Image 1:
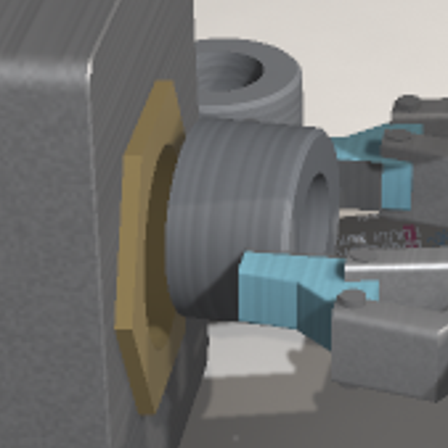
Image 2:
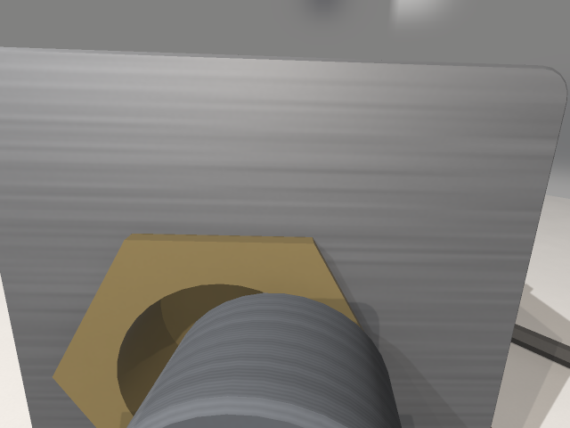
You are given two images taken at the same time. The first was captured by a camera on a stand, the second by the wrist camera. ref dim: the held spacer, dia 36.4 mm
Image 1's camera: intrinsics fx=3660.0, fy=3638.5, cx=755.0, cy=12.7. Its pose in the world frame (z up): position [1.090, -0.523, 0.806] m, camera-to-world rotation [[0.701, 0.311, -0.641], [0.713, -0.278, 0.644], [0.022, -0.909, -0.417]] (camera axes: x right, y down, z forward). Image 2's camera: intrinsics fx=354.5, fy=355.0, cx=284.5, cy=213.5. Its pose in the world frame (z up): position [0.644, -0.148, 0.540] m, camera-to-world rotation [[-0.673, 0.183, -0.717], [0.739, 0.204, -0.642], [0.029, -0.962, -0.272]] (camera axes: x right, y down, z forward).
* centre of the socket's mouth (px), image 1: (164, 247)
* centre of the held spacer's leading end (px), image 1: (196, 216)
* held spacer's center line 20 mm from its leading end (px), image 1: (304, 227)
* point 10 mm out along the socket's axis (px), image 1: (220, 249)
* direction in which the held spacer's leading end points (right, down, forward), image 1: [-0.99, -0.09, 0.14]
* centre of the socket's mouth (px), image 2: (222, 378)
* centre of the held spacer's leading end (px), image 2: (278, 391)
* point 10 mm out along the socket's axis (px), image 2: (213, 426)
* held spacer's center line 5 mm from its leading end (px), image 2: (274, 416)
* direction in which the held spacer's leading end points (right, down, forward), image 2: [0.11, -0.27, 0.96]
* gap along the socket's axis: 4 mm
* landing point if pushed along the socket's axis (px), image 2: (278, 374)
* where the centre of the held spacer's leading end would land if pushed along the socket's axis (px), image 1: (173, 215)
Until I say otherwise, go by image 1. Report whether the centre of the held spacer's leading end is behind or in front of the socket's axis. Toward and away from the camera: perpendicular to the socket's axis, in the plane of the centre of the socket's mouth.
behind
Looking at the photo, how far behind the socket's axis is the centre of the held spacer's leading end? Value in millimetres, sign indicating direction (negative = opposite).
8
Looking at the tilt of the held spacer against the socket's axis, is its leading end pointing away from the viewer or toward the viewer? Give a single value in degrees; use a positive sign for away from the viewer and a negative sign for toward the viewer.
6.5
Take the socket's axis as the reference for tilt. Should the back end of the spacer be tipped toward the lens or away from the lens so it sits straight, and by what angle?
Away from the lens, 6.5°
